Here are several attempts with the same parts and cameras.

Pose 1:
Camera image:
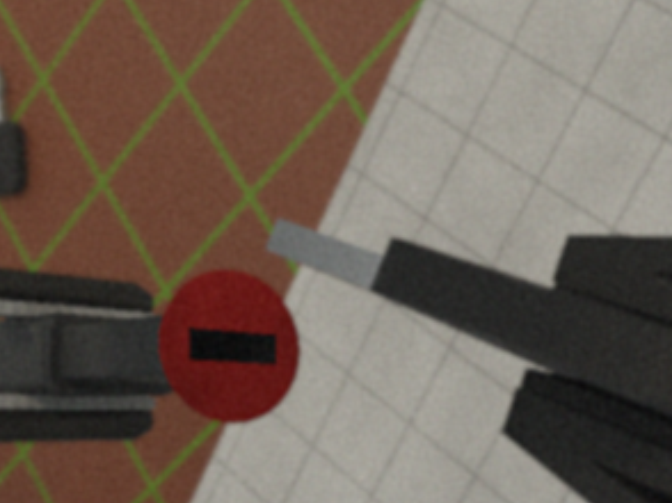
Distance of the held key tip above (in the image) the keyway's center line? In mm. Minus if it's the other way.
8.5

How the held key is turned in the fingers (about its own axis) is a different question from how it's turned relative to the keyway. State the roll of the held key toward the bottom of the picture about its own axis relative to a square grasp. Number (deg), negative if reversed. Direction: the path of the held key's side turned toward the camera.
-6.0

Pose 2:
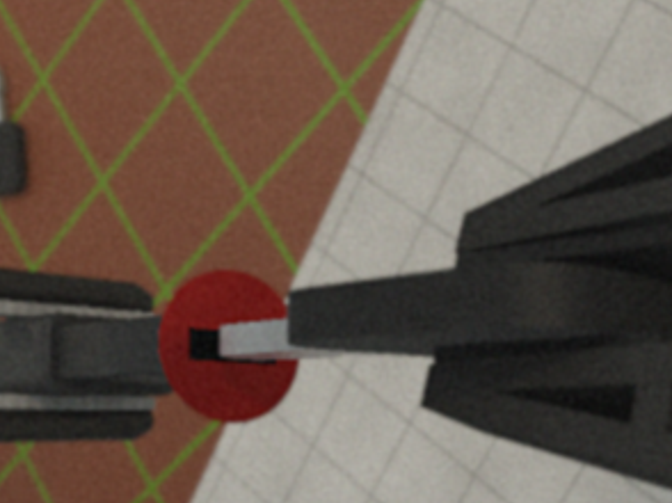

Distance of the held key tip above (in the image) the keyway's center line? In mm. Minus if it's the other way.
0.1

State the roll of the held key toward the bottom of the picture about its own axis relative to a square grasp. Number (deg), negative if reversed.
16.9

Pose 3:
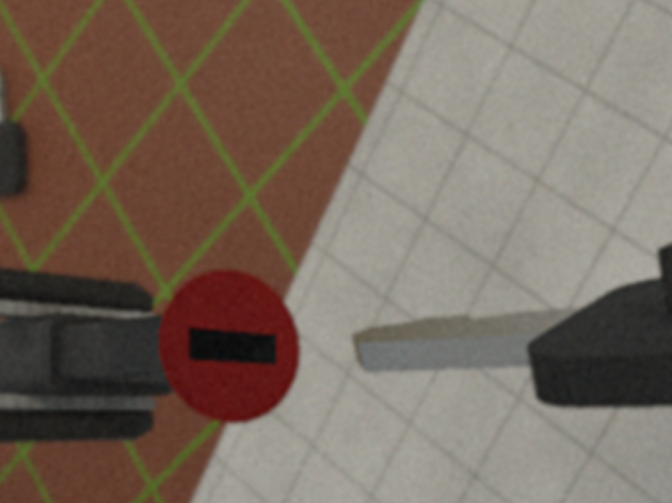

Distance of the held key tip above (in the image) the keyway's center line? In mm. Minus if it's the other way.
-0.7

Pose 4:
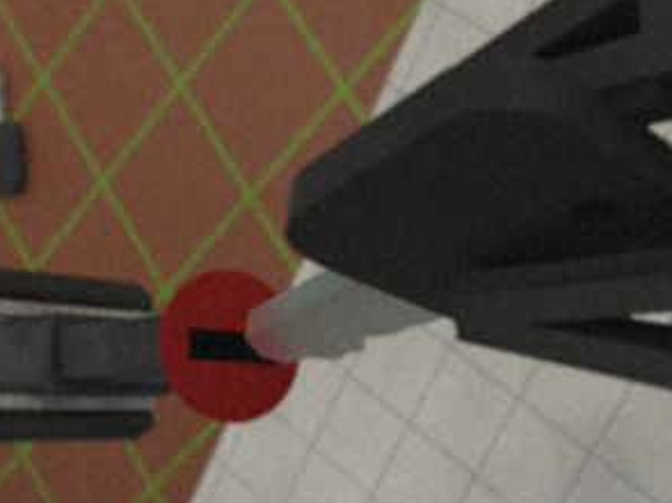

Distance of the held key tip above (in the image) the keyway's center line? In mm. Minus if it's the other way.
-0.3

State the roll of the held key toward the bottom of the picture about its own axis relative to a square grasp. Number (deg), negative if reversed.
-26.5

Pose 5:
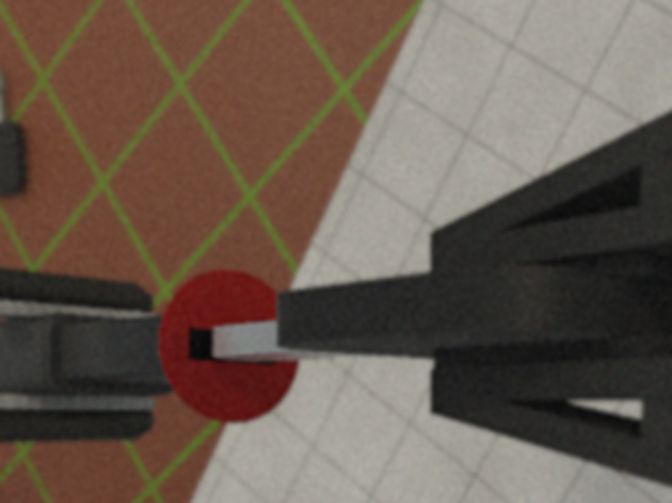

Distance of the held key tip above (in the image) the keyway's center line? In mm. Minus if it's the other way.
0.0

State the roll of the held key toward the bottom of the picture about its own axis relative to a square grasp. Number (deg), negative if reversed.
0.0

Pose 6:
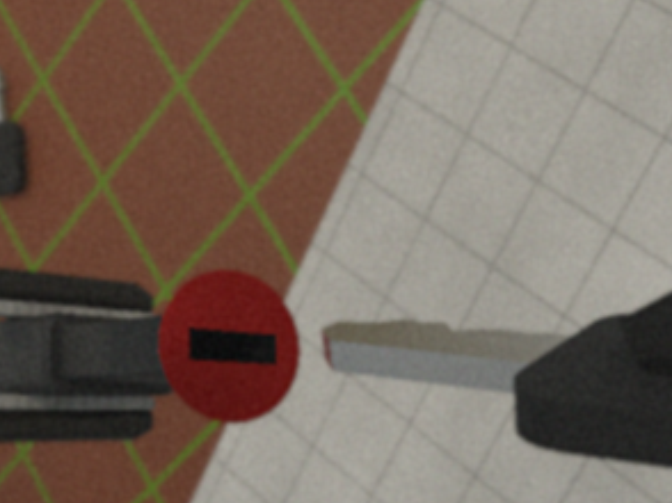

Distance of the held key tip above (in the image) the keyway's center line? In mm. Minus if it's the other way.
0.0

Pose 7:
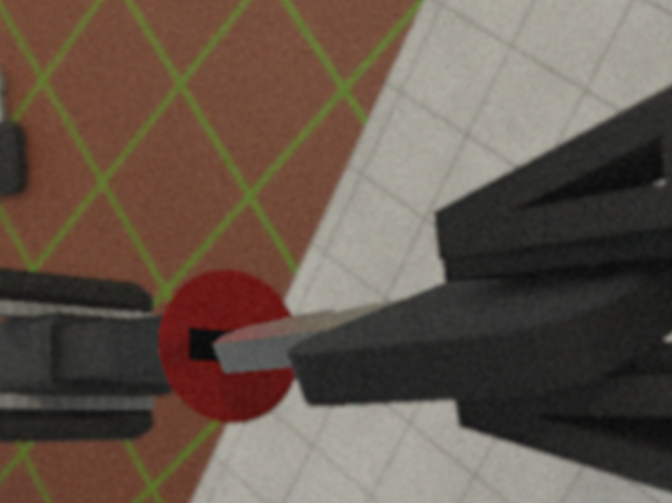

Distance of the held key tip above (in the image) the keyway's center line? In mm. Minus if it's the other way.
0.2

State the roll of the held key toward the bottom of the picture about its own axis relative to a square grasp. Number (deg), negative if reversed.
13.3

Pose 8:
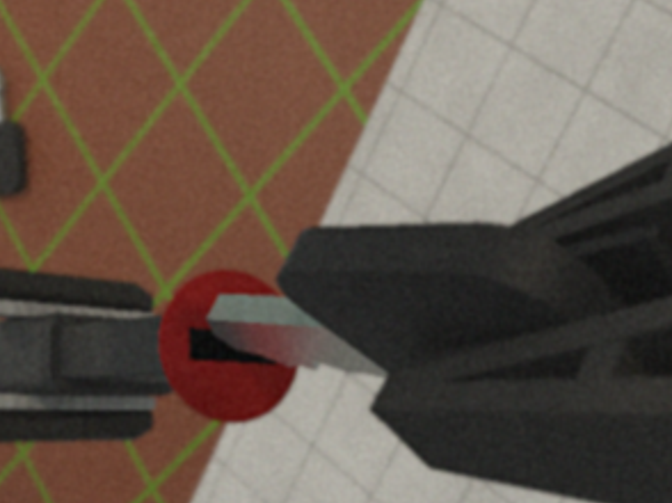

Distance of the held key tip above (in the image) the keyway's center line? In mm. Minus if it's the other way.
1.6

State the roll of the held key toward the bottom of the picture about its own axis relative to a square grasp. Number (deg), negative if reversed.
13.2
